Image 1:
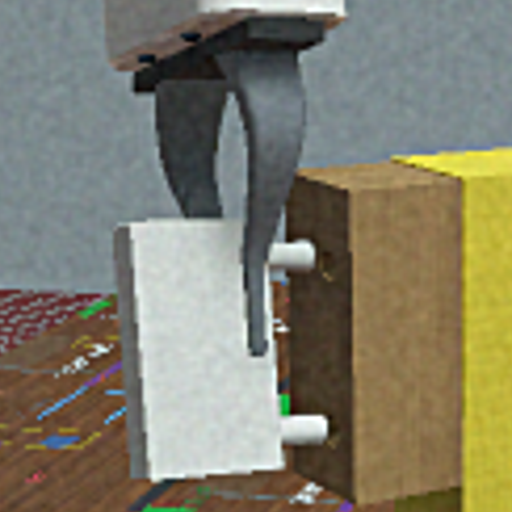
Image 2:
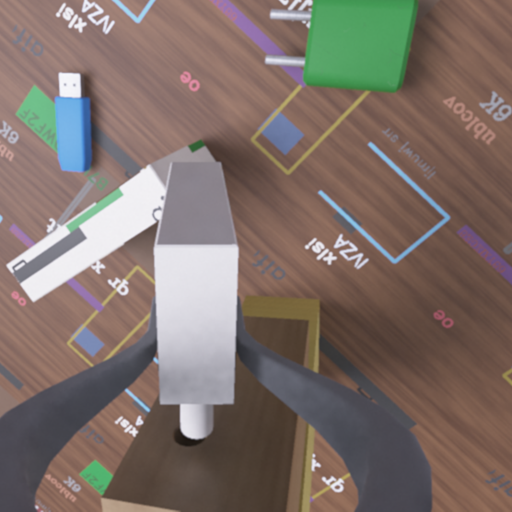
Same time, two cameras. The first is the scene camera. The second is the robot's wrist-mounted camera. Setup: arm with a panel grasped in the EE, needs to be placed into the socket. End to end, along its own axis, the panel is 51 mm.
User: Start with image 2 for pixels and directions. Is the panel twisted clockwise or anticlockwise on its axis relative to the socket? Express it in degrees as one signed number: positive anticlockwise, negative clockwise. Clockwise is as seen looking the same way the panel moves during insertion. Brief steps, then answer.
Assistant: Across its leading end, its midline runs from [183, 368] to [209, 367]
Matched to the socket, that would run from [184, 365] to [209, 369]
So it's rolled about 15° anticlockwise
Answer: 15
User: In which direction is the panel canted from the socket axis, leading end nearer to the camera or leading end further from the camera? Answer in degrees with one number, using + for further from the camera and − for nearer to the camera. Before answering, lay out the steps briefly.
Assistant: If it were straight, the panel would be seen about 58° from end-on
It's seen about 54° from end-on
Its rear end leans 58 - 54 = 4° nearer to the camera, so its leading end points further from the camera
Answer: 4
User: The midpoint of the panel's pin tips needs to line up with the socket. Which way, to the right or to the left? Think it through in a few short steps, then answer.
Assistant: Leading end at [196, 367], socket at [212, 380]
Gap along the axis ≈ 5.8 mm
Pushed straight in, it lands at [197, 385]
Its miss has a component of 14.6 px to the left
Scale that way ≈ 3.52 px/mm
Offset = 14.6 / 3.52 = 4.1 mm
Answer: right
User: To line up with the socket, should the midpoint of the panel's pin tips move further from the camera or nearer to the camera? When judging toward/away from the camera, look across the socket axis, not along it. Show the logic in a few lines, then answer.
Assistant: Image 2: leading end at [196, 367], socket at [212, 380]
Image 1: leading end at [316, 342], socket at [330, 349]
Let g be the gap along the axis, d the offset away from image 2's camera, and s the offset to the right in image 2
s ≈ -4.1 mm
In image 2 it looks 3.4 mm out along the axis: 0.83 g + 0.55 d + 0.01 s = 3.4
In image 1 it looks -2.5 mm across the axis (down is positive): 1.0 d + 0.01 s = -2.5
Solving: g = 5.8 mm, d = -2.5 mm
Answer: further
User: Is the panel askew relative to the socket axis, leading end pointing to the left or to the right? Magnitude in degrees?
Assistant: 3 degrees left
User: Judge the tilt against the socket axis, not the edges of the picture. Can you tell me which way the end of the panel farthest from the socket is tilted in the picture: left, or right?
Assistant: Right
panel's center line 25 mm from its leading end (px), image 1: [226, 347]
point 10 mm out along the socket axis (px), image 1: [296, 354]
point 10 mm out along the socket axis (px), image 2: [210, 349]
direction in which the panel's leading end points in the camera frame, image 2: [0.00, 0.93, 0.37]
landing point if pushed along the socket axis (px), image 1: [335, 339]
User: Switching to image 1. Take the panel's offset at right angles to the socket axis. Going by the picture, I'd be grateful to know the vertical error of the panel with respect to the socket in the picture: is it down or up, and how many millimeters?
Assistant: Up, 2.5 mm
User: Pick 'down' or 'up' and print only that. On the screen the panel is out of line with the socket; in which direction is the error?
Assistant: up
